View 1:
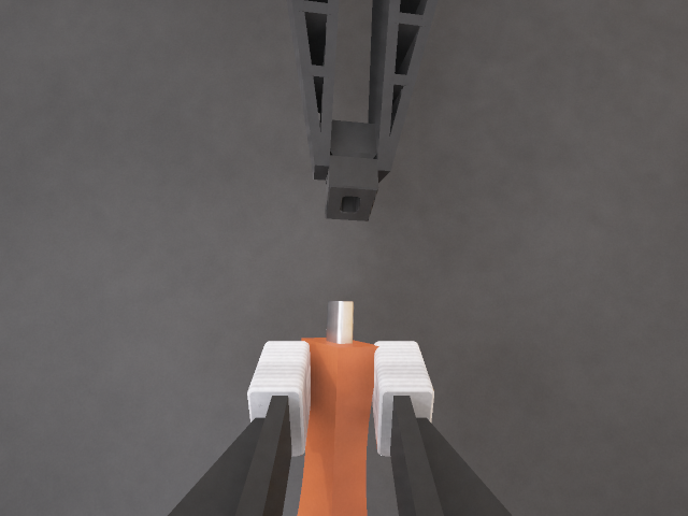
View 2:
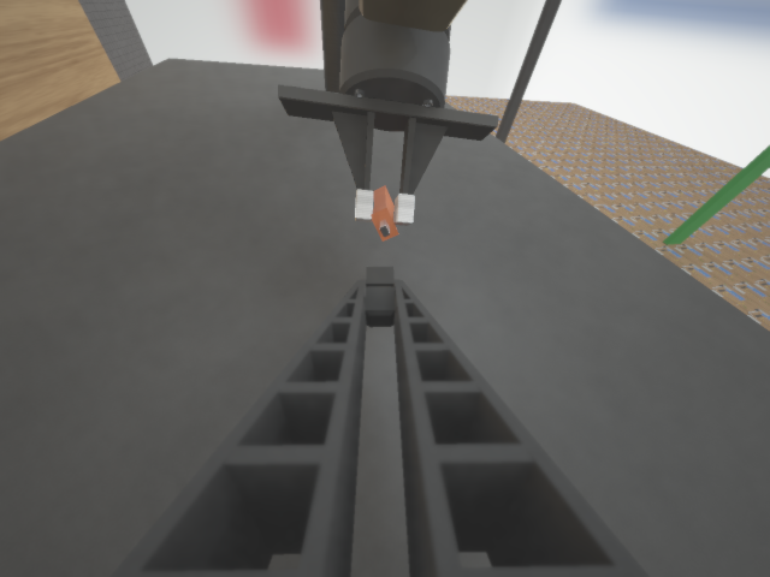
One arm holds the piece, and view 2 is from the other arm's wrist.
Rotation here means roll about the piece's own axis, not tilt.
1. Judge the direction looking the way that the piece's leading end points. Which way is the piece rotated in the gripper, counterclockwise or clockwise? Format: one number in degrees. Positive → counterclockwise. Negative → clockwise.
-31

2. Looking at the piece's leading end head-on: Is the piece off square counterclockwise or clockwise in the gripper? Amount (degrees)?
31° counterclockwise

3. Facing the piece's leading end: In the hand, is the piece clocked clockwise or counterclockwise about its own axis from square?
Counterclockwise
